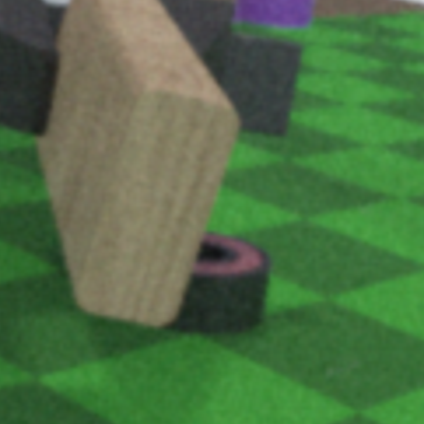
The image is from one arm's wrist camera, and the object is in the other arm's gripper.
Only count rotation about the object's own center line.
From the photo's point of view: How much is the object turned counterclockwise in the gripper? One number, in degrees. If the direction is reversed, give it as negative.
-6
